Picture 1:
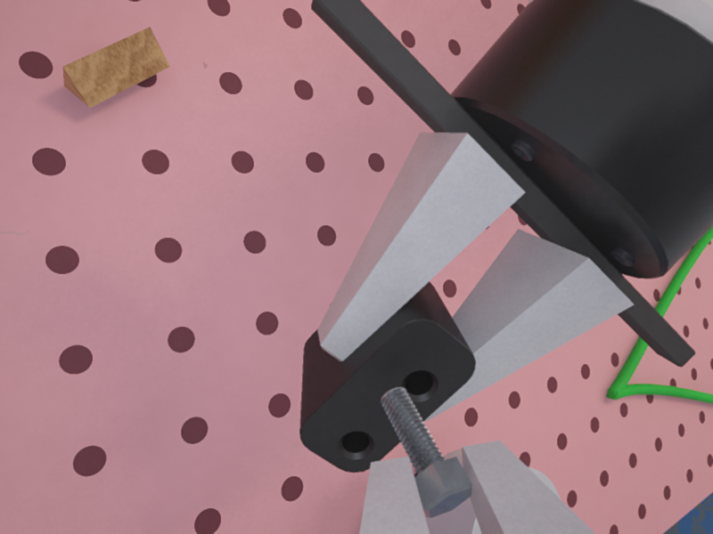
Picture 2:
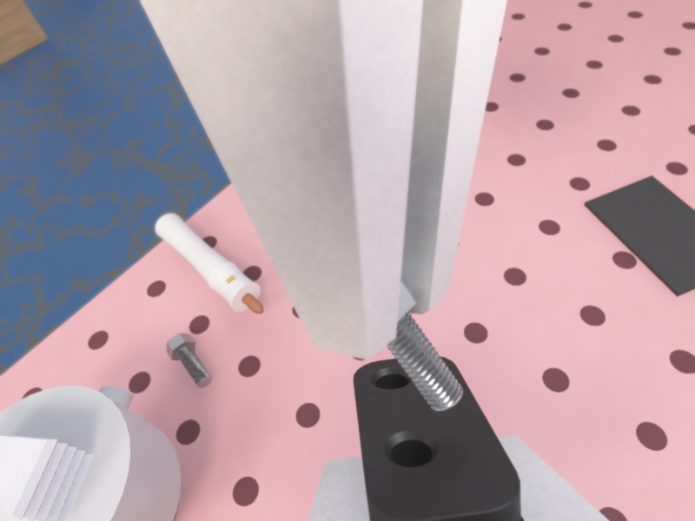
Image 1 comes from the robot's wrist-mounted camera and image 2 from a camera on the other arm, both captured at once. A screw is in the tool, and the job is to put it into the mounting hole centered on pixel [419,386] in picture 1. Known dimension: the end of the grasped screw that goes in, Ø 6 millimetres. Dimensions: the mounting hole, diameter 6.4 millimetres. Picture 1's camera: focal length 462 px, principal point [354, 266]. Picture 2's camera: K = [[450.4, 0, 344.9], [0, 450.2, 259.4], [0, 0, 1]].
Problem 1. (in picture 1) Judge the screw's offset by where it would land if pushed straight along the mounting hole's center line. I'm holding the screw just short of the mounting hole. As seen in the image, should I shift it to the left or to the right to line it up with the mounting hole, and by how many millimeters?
To the right, 6.1 mm

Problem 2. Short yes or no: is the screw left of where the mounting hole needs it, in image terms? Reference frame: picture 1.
Yes

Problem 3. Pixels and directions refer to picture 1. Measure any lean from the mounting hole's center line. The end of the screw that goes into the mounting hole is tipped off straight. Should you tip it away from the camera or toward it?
away

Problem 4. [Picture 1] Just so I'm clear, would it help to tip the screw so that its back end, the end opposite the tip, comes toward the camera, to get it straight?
Yes

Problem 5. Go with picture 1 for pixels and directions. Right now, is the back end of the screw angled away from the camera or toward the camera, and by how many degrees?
Away from the camera, 25.3 degrees

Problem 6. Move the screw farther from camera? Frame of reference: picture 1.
Yes

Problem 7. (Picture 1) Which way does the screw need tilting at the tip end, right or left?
Right

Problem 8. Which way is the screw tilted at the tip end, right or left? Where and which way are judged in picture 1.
Left

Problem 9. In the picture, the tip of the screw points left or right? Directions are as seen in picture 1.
left
